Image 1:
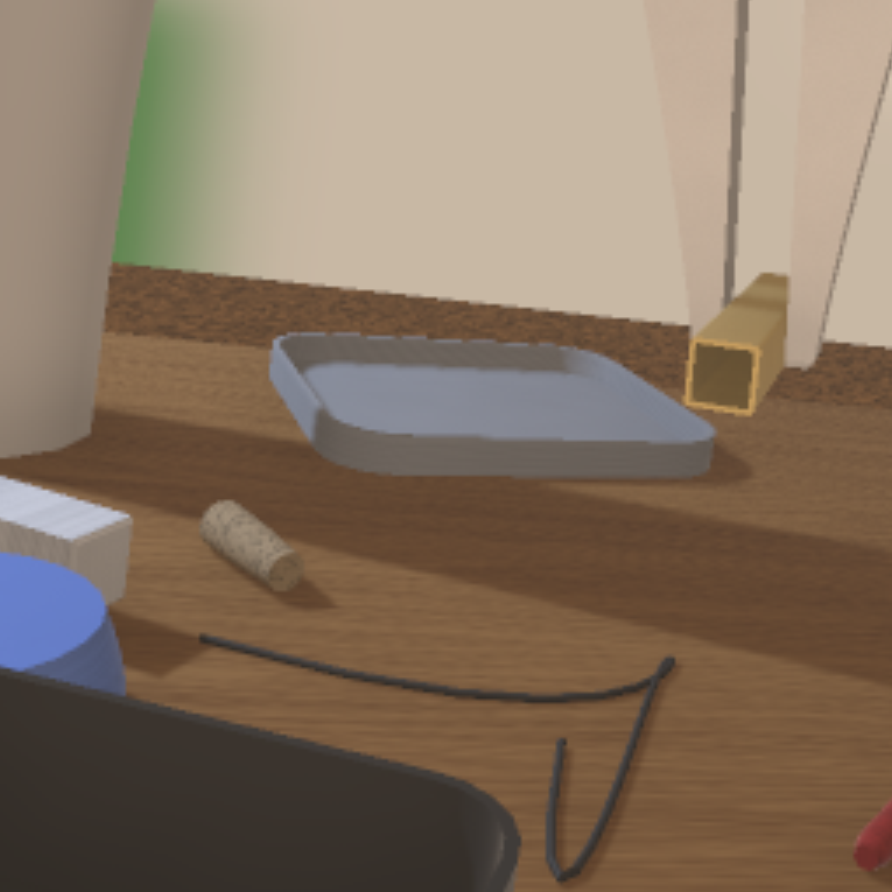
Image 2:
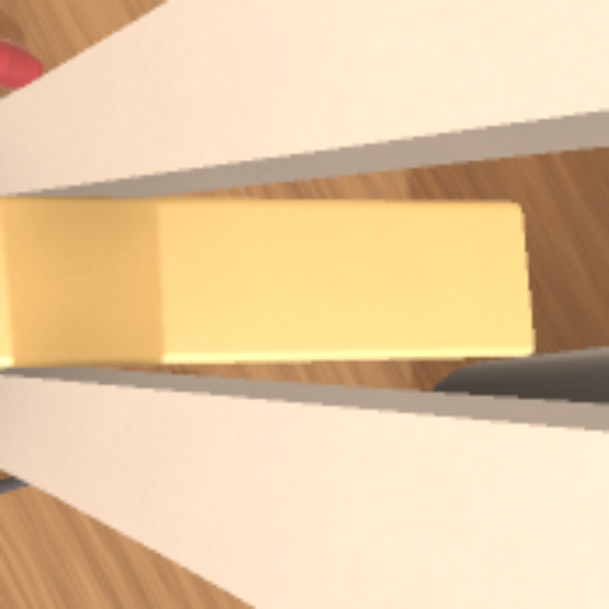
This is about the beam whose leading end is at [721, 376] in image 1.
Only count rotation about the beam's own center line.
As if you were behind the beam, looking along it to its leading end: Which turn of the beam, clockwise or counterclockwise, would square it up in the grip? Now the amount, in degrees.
3 degrees clockwise
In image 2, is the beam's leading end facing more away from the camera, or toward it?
away
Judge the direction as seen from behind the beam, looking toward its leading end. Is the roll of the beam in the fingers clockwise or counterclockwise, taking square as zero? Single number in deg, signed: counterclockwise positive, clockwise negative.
3
